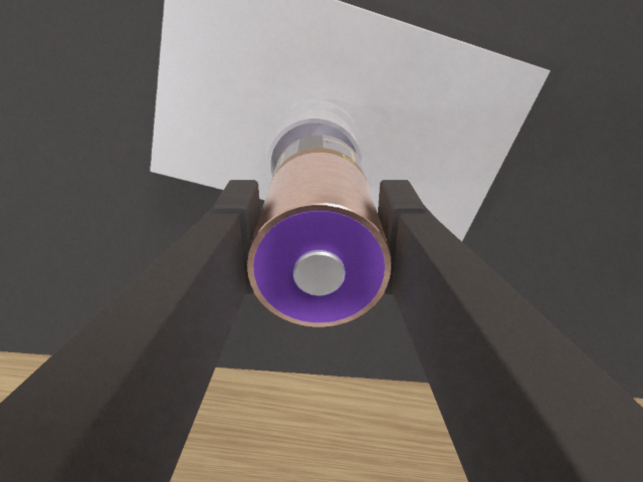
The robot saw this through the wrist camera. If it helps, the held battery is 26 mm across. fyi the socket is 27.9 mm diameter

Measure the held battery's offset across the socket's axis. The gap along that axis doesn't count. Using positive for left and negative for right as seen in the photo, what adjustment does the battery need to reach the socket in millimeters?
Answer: +1 mm
